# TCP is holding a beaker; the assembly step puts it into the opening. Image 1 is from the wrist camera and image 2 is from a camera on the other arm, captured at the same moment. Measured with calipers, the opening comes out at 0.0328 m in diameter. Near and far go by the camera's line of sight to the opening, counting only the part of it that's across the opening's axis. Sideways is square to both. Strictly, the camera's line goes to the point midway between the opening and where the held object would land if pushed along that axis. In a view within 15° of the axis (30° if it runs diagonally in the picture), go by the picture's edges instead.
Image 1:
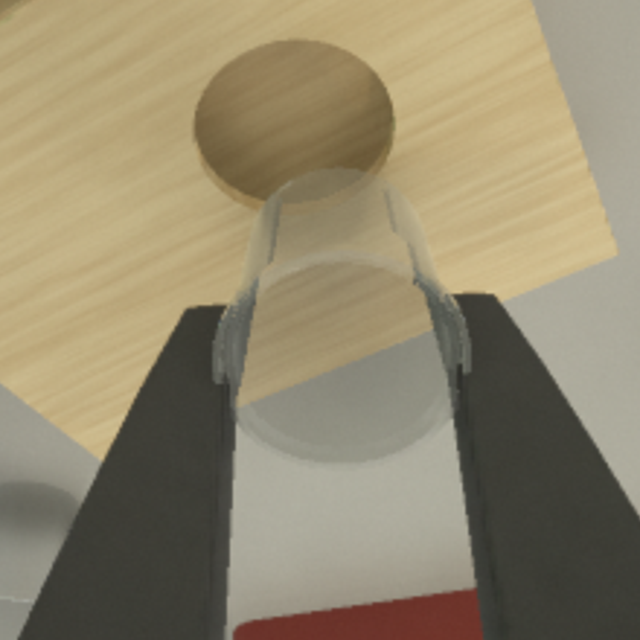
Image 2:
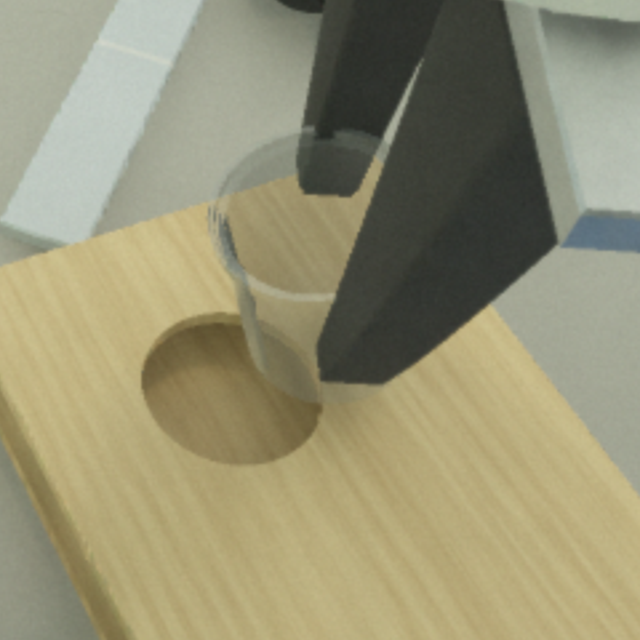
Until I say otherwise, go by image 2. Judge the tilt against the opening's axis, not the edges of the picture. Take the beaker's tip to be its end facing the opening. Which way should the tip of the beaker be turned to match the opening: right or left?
Left
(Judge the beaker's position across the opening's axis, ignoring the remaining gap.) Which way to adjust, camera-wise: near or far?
Near.
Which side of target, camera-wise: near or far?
Far.
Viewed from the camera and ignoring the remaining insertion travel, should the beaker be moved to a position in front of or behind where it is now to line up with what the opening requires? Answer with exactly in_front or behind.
in_front
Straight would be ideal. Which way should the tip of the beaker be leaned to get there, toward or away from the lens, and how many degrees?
Toward the lens, 8.8°
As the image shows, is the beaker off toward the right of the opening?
Yes
